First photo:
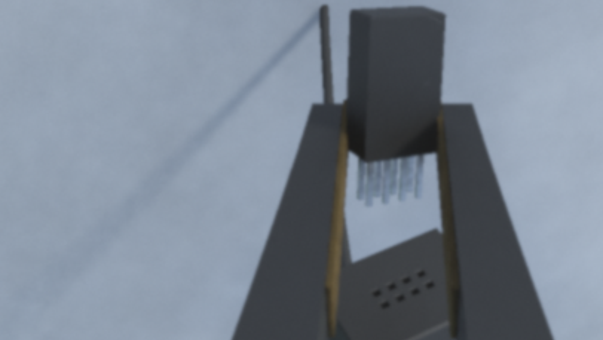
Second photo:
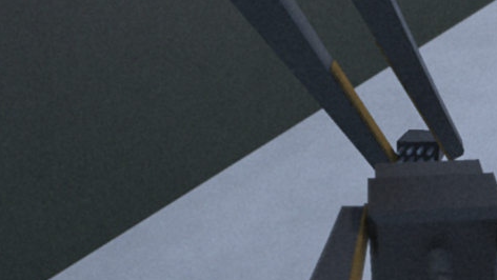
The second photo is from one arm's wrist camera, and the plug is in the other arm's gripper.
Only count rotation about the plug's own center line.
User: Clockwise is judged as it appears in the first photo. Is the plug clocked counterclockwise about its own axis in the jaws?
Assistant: yes
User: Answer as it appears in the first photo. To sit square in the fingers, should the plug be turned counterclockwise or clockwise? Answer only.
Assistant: clockwise
